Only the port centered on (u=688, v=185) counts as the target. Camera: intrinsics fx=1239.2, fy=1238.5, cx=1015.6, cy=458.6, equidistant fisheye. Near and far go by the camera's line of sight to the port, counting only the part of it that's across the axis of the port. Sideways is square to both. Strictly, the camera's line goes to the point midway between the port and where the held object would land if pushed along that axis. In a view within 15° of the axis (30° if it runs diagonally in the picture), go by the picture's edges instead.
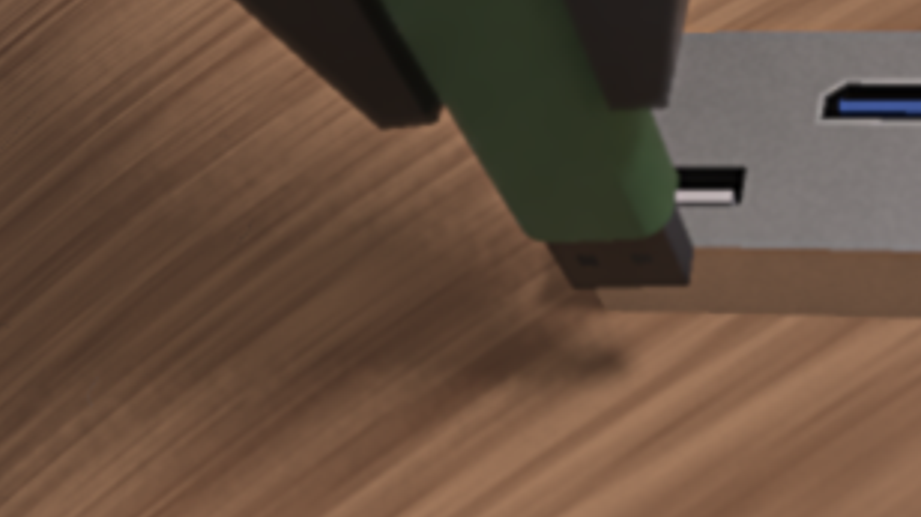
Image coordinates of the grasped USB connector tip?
(633,268)
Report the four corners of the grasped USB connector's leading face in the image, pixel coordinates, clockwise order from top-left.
(579,251), (695,246), (690,287), (572,291)
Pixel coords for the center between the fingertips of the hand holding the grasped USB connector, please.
(535,72)
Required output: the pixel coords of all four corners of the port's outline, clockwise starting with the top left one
(637,166), (747,166), (741,205), (629,205)
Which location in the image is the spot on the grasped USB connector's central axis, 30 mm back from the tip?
(536,78)
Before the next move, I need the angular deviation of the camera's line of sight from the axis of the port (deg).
36°
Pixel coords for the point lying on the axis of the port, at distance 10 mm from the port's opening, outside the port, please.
(667,132)
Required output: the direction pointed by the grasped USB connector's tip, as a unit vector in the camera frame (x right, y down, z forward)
[-0.01, 0.36, 0.93]
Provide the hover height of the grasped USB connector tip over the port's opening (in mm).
9 mm
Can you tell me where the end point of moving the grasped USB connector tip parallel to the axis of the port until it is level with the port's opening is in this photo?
(655,310)
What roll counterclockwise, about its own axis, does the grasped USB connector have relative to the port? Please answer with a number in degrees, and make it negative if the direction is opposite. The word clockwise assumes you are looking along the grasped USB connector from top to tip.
3
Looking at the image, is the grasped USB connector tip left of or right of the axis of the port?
left
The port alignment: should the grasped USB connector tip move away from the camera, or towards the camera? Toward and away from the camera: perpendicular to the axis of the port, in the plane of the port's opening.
away
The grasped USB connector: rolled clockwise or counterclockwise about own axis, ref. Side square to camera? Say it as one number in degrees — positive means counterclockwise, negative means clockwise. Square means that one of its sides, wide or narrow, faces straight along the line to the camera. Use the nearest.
-31
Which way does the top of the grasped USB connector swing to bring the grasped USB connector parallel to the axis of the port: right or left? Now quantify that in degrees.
0°
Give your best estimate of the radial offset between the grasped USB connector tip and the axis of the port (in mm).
15 mm
